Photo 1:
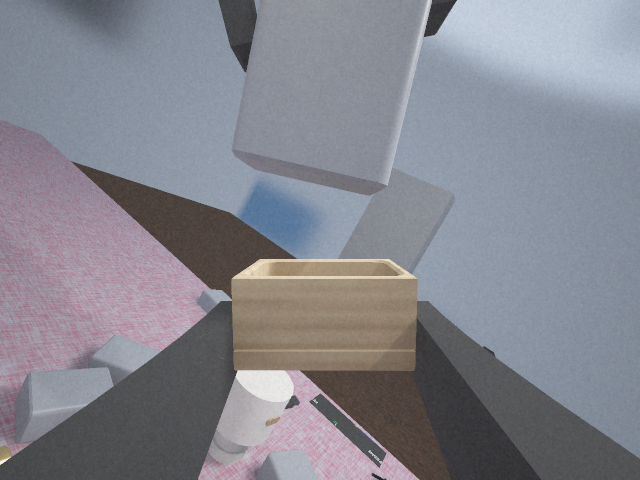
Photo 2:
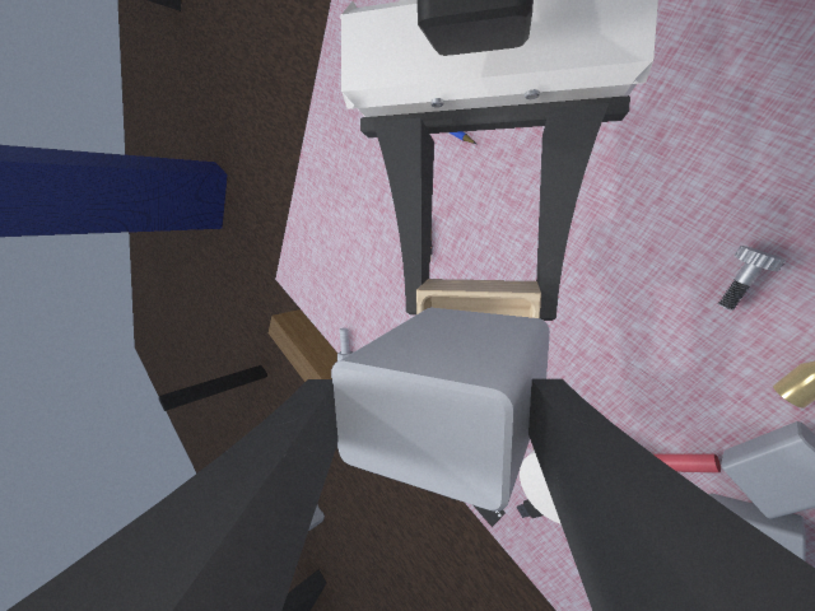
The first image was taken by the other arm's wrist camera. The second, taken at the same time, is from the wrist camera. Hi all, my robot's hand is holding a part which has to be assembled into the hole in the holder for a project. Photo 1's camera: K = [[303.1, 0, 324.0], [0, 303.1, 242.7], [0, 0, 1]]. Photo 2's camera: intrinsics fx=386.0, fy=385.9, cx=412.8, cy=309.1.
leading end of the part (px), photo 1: x=310, y=178
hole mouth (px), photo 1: x=324, y=266
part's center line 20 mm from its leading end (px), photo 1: x=326, y=107
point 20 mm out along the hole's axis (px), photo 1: x=324, y=199
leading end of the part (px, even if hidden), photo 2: x=481, y=351
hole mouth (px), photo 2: x=475, y=332
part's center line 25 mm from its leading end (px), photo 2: x=453, y=384
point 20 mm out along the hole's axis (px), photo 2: x=470, y=351
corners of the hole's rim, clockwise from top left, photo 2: x=422, y=296, x=533, y=300, x=529, y=369, x=423, y=362
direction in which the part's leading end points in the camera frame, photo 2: [0.44, -0.25, 0.86]
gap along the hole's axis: 0.0257 m
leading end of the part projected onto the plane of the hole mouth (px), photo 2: x=486, y=327
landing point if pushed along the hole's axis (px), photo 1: x=311, y=268
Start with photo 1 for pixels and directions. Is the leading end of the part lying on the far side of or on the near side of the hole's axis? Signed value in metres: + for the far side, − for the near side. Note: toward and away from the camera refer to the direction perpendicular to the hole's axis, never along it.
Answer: -0.0023
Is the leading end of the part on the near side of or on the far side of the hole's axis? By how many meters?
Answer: 0.0023 m to the near side
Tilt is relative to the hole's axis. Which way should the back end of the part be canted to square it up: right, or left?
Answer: It should be canted left.
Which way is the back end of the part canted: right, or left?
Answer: It's canted right.
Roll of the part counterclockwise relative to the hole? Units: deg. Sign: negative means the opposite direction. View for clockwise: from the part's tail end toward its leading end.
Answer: 0.0
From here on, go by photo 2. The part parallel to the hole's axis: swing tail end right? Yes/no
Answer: yes
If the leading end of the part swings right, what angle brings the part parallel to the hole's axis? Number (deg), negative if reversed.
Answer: -12.4
